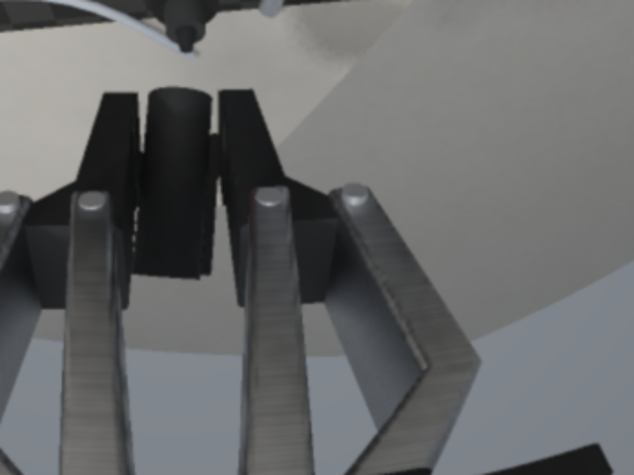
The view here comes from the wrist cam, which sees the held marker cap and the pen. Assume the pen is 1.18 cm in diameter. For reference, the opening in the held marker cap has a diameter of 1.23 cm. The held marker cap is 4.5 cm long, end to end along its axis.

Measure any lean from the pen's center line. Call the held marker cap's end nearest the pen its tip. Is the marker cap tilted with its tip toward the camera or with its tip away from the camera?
It's tilted 19° with its tip toward the camera.

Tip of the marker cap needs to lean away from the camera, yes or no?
Yes

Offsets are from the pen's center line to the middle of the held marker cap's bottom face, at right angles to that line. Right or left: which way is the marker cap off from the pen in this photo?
It's off to the left.

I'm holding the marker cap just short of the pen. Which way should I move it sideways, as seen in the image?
Right.

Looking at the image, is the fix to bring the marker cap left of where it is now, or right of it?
The fix is to bring it right.

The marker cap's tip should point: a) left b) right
a

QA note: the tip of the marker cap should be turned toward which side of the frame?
Left

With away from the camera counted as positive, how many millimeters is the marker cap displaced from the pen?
1.4 mm

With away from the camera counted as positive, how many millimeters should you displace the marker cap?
-1.4 mm

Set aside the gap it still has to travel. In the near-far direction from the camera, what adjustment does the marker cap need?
Move it nearer the camera.
